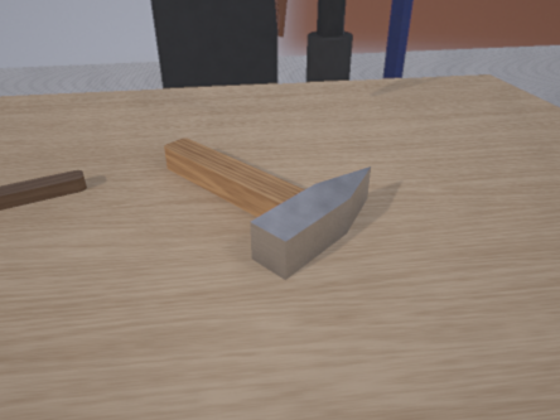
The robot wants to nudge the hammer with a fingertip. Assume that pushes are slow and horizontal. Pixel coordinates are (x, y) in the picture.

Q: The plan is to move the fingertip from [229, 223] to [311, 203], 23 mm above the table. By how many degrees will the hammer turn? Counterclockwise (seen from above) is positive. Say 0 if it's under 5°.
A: 12
